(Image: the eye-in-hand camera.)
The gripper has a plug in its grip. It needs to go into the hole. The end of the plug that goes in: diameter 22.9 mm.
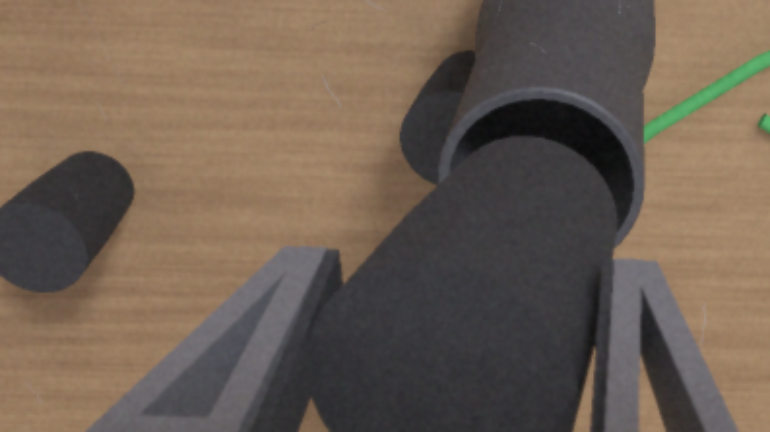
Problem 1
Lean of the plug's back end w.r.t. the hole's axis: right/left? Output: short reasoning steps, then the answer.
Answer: Tip at (531, 217)
30 mm back along its center line: (458, 353)
If it were straight, that would be at (505, 364)
The difference has a component of 47.6 px left
At about 11.03 px/mm, that's 47.6 / 11.03 = 4.3 mm
Its back end leans asin(4.3 / 30) = 8° that way, so its tip points right
Final answer: left

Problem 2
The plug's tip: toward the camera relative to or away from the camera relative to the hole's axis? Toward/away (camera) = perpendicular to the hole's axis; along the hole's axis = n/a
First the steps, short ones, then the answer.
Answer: Tip at (531, 217), hole at (541, 185)
Gap along the axis ≈ 16.7 mm
Pushed straight in, it lands at (541, 159)
Its miss has a component of 25.7 px toward the camera
Scale that way ≈ 7.1 px/mm
Offset = 25.7 / 7.1 = 3.6 mm
Final answer: toward

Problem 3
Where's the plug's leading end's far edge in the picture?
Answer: (518, 292)

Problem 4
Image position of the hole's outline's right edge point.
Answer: (632, 200)

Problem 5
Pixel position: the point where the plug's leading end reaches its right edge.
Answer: (615, 237)

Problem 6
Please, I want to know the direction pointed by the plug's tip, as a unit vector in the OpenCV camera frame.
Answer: [0.11, -0.39, 0.91]
